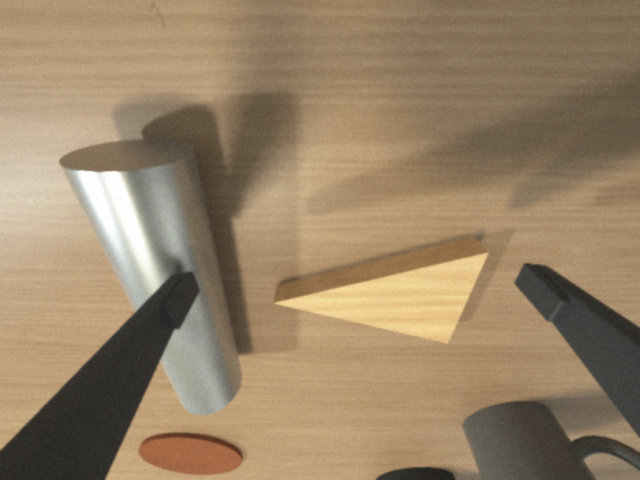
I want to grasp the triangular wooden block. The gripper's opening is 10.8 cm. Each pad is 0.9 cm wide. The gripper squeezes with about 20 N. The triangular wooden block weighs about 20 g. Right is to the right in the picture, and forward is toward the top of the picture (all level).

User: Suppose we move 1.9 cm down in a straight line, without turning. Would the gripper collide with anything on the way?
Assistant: Yes.
